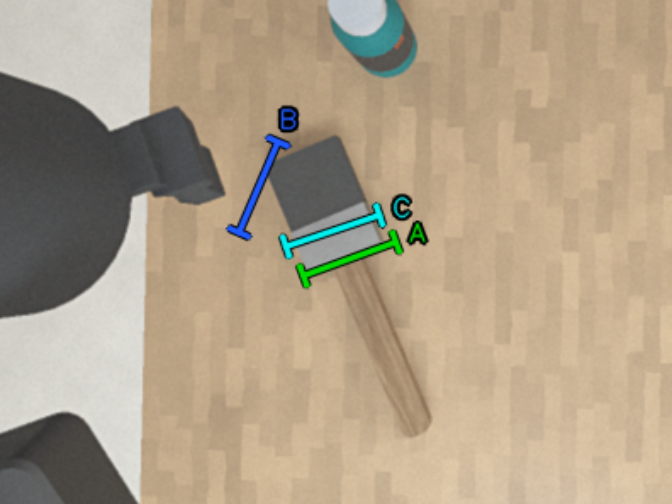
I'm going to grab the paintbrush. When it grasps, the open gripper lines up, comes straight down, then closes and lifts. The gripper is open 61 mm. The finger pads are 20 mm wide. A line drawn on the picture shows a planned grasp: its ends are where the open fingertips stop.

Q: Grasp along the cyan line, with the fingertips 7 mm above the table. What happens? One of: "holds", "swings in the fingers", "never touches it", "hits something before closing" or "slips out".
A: holds
